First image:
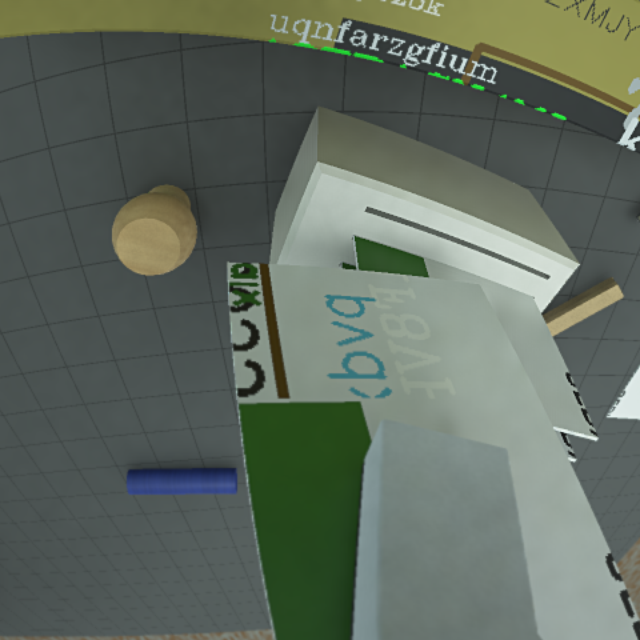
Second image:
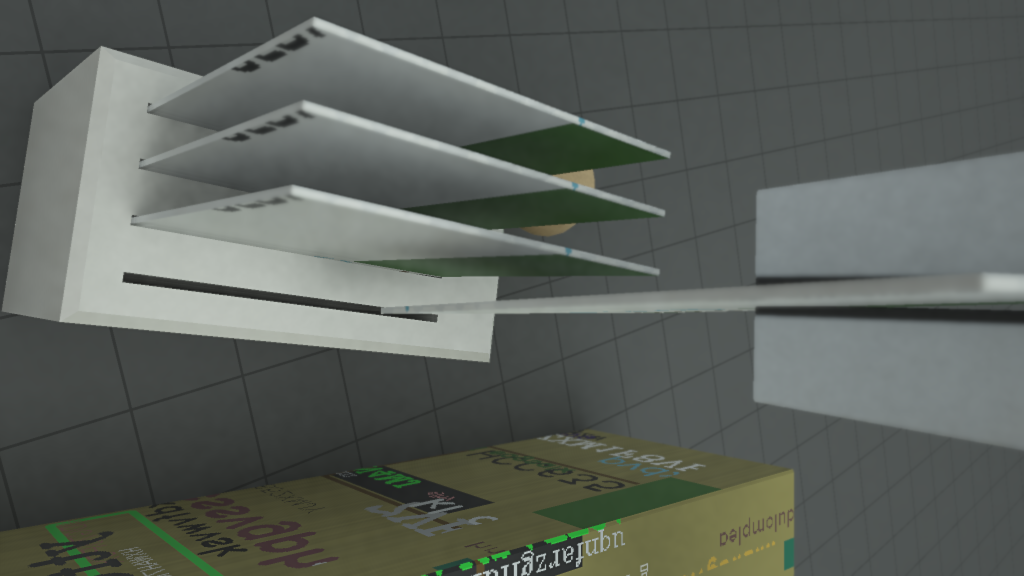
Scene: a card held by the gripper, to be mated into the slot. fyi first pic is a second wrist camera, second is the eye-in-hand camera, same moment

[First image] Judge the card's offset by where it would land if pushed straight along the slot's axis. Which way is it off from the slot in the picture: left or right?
Left
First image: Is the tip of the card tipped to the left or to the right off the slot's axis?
left
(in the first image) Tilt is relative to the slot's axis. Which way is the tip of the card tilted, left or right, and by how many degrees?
Left, 6 degrees
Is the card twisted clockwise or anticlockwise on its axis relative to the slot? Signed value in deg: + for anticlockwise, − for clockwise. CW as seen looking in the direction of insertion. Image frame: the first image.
7
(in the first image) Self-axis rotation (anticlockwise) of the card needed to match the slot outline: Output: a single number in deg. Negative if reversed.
-7
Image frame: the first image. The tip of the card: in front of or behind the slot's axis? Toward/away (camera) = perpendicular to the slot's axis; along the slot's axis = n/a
in front
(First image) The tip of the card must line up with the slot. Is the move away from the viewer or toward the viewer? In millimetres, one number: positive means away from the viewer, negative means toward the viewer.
17
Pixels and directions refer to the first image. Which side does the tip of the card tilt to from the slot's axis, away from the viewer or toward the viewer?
toward
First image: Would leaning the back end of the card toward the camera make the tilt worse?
No
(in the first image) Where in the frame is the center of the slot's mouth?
(465,243)
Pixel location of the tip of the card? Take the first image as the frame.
(363,271)
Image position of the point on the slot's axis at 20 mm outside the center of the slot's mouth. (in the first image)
(484,288)
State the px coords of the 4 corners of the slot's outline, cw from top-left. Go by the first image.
(370,207), (548,275), (545,279), (367,212)
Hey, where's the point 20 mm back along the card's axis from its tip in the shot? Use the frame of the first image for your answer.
(386,340)
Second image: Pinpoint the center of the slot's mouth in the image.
(301,300)
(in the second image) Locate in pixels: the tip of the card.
(535,310)
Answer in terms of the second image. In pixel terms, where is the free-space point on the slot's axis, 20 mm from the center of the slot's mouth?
(363,303)
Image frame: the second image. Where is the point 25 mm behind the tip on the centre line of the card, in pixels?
(636,307)
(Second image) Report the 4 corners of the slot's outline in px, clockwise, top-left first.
(129,272), (434,314), (433,322), (128,283)
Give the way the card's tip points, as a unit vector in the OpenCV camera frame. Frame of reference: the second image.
[-0.52, 0.04, 0.85]
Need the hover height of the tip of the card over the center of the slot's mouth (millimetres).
25
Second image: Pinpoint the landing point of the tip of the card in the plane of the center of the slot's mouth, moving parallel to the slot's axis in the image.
(446,306)
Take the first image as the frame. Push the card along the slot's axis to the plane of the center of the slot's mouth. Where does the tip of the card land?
(355,215)
